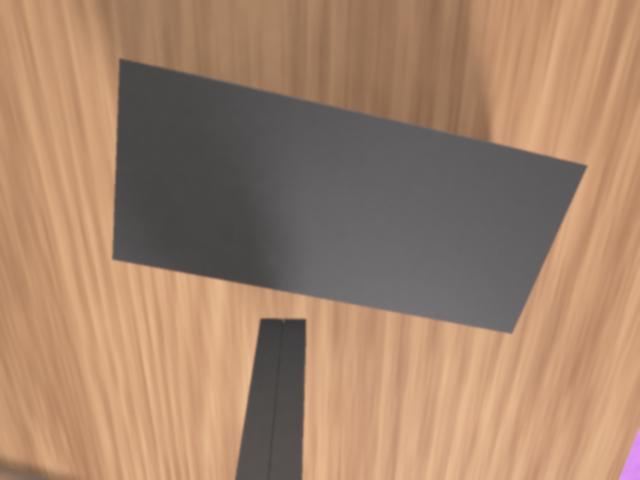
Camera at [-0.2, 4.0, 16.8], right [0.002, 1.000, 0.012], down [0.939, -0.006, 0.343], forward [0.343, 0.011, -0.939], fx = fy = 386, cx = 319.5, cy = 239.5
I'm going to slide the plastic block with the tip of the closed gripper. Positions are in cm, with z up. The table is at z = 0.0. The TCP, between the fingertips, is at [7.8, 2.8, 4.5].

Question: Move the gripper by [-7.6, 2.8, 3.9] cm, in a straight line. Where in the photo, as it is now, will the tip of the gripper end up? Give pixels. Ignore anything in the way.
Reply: [395, 115]

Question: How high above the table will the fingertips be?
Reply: 8.4 cm

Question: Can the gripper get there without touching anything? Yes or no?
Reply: No
